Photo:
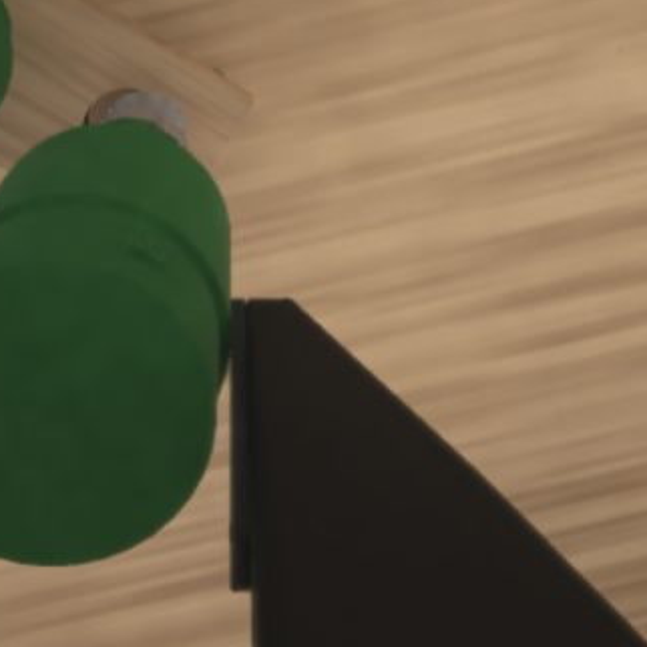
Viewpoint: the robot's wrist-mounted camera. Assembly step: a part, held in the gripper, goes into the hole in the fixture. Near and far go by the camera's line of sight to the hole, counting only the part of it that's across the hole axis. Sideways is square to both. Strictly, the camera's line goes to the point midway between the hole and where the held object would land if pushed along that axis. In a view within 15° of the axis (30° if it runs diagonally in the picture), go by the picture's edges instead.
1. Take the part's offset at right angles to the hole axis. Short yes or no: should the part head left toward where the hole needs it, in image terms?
Yes
